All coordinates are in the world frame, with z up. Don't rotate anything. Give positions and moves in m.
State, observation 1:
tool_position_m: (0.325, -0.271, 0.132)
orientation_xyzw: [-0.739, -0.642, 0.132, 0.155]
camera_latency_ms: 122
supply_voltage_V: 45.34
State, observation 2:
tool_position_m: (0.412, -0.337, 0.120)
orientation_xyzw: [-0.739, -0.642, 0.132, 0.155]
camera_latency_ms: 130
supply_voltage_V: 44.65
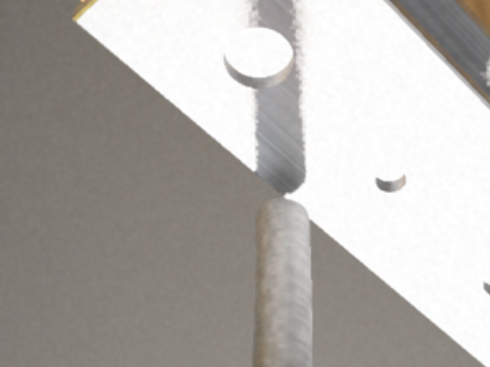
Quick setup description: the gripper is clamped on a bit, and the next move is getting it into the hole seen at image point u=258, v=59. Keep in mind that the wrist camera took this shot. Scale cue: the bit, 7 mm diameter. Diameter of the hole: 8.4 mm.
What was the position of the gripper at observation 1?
(0.325, -0.271, 0.132)

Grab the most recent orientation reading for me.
[-0.739, -0.642, 0.132, 0.155]

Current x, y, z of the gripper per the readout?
(0.412, -0.337, 0.120)

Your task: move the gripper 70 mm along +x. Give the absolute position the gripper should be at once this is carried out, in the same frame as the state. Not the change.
(0.482, -0.337, 0.120)

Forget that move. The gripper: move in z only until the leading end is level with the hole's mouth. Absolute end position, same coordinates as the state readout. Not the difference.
(0.412, -0.337, 0.117)
